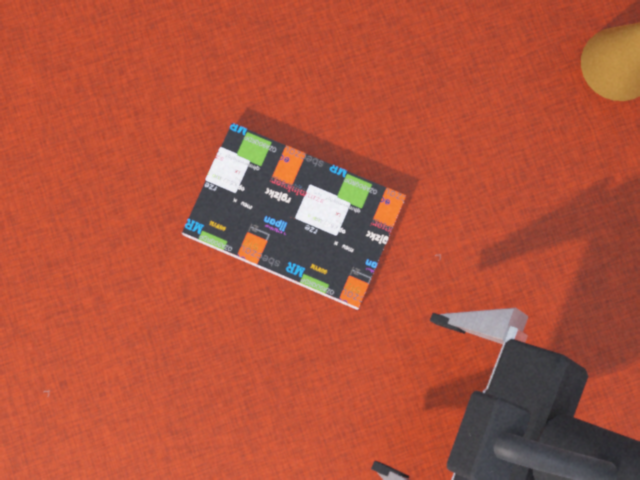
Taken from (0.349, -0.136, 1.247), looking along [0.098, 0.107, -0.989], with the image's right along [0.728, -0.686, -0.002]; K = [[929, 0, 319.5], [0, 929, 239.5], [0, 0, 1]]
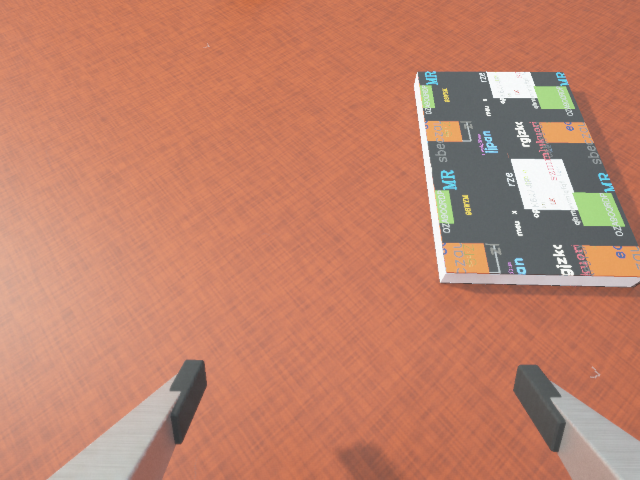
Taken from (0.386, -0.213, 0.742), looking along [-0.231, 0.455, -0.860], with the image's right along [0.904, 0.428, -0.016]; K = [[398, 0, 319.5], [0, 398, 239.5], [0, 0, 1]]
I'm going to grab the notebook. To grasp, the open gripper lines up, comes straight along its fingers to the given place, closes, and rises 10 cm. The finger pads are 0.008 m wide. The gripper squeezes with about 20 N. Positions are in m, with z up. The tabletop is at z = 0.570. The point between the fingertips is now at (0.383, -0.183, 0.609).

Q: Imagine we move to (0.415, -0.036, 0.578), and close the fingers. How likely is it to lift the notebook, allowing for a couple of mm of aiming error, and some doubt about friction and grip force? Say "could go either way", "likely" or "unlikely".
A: likely

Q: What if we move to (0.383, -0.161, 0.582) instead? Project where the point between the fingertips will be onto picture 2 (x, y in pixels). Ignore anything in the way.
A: (374, 340)
